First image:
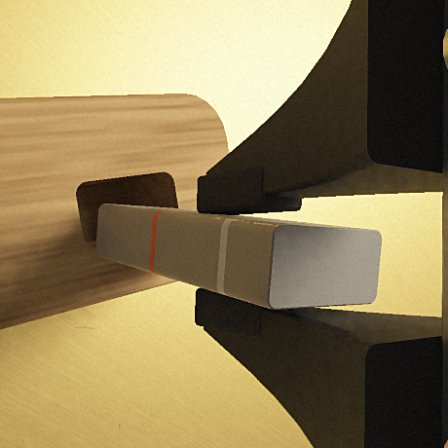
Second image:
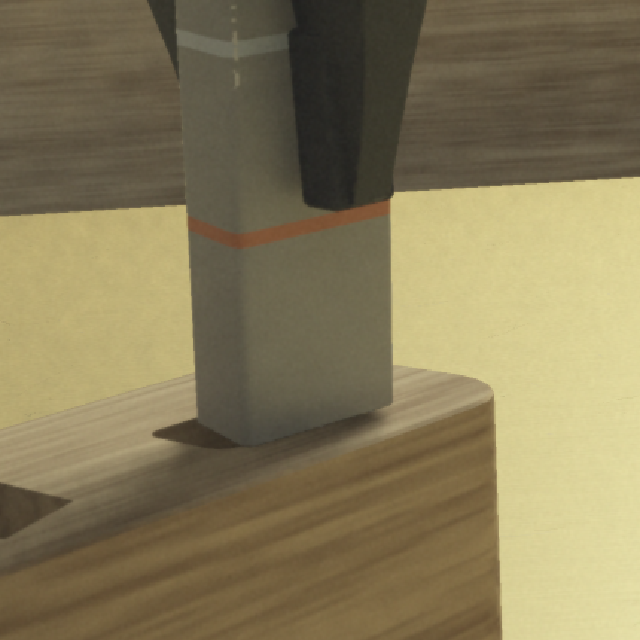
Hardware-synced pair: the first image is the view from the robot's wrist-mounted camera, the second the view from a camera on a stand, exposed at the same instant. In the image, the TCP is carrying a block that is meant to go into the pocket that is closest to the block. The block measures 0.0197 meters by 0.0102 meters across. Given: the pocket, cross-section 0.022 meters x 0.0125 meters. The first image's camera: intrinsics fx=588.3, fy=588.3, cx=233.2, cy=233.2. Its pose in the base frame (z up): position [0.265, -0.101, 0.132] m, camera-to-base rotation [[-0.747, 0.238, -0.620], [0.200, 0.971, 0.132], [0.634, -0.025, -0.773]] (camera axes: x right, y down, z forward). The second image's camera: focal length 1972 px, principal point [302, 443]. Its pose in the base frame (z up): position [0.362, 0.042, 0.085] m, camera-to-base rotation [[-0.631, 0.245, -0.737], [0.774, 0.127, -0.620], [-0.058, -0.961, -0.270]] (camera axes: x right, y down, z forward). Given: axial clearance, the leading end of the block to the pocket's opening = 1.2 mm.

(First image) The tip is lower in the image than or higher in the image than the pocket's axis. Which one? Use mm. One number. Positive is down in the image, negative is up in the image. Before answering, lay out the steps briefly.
Tip at [143, 232], pocket at [131, 208]
Gap along the axis ≈ 1.2 mm
Pushed straight in, it lands at [140, 232]
Its miss has a component of 24.8 px down in the image
Scale that way ≈ 5.07 px/mm
Offset = 24.8 / 5.07 = 4.9 mm
Answer: 4.9
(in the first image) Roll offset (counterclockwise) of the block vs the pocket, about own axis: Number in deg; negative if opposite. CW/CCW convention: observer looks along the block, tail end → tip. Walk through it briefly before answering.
Across its tip, its midline runs from [141, 257] to [145, 206]
Matched to the pocket, that would run from [146, 257] to [140, 206]
So it's rolled about 12° clockwise
Answer: -12
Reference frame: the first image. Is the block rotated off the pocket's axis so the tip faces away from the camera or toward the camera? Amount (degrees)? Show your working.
If it were straight, the block would be seen about 31° from end-on
It's seen about 28° from end-on
Its tail end leans 31 - 28 = 3° toward the camera, so its tip points away from the camera
Answer: away, 3°
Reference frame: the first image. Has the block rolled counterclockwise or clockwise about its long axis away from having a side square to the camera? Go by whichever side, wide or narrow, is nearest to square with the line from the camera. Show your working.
Across its tip, its midline runs from [141, 257] to [145, 206]
Square to the camera, that would run from [138, 257] to [148, 206]
So it's rolled about 8° counterclockwise
Answer: counterclockwise
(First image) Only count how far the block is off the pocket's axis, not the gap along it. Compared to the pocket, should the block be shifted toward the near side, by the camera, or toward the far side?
Toward the near side, 1.6 mm.
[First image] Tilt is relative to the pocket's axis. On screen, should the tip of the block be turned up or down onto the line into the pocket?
down
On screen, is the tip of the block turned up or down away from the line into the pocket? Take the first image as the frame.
up
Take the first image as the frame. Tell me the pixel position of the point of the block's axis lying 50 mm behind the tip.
[325, 266]
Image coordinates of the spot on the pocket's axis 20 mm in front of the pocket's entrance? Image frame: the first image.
[190, 201]
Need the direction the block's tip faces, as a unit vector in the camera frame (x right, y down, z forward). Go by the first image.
[-0.59, -0.09, 0.80]
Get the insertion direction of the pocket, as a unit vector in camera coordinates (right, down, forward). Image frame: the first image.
[-0.63, 0.03, 0.77]
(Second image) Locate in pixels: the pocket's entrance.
[255, 419]
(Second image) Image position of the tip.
[296, 412]
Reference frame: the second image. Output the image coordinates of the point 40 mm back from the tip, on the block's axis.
[283, 37]
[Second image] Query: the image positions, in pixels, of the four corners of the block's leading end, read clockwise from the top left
[192, 420], [341, 378], [398, 404], [246, 449]
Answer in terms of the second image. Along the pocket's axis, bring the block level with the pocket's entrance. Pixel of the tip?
[296, 422]
